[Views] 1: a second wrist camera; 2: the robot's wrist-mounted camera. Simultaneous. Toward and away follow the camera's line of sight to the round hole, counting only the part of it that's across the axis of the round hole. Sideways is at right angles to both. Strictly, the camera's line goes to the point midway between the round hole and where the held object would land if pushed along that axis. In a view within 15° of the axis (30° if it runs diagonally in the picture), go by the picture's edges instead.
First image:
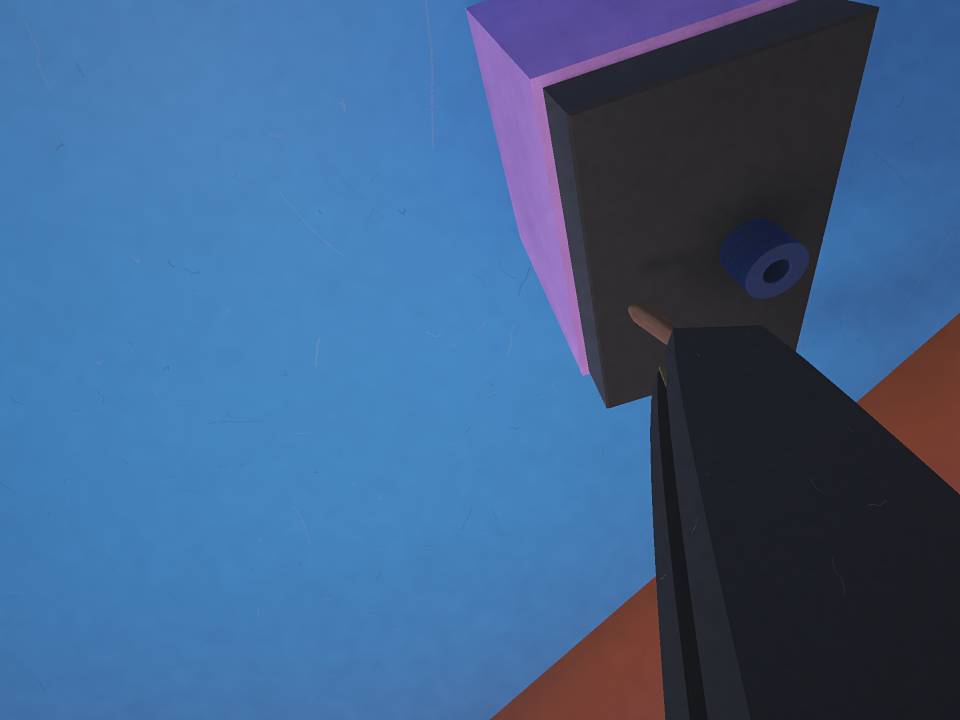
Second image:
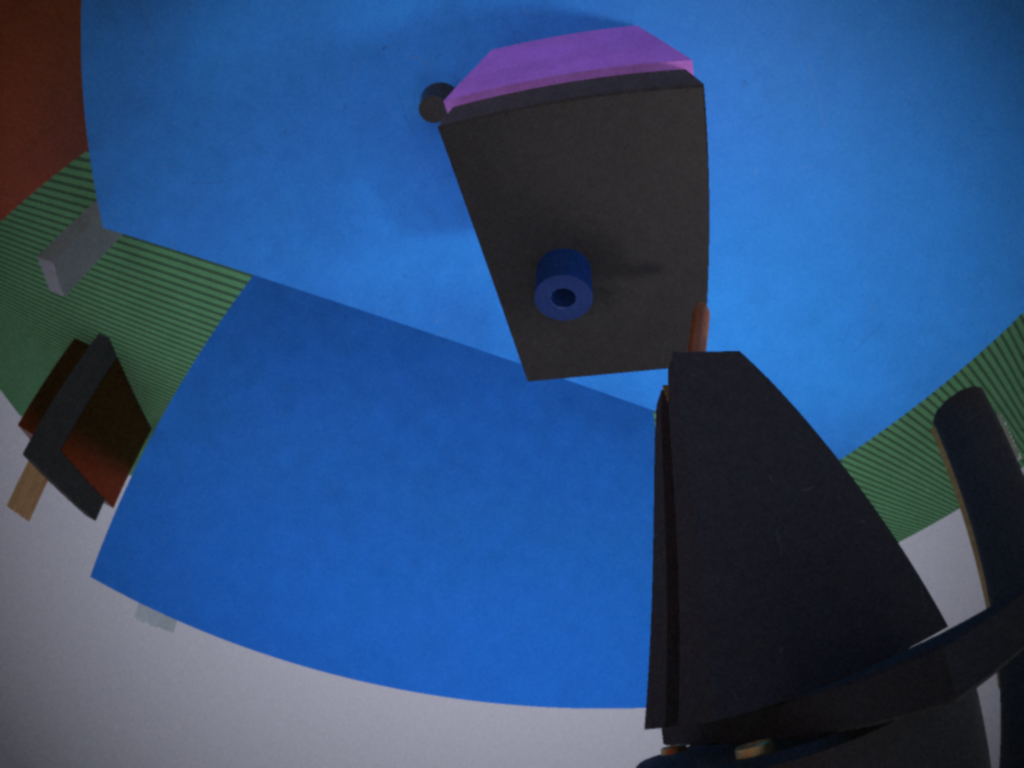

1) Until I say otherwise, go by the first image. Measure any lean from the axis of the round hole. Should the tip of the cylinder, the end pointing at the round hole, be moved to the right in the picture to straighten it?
Yes
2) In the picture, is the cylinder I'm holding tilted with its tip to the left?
Yes
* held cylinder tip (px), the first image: [632, 308]
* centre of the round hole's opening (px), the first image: [776, 271]
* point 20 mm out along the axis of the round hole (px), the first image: [828, 319]
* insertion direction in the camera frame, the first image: [-0.17, -0.67, 0.72]
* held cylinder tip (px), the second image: [702, 306]
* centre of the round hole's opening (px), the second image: [563, 298]
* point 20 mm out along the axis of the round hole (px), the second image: [562, 349]
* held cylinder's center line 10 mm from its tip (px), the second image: [699, 331]
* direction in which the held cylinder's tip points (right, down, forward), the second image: [0.35, -0.79, 0.50]
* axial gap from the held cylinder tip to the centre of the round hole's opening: 2.8 mm
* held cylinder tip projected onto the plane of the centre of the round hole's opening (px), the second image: [700, 299]
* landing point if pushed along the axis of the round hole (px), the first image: [628, 301]
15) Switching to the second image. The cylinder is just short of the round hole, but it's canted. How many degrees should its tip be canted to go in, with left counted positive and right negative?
+16.4°
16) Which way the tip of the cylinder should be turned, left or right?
It should be turned to the left.
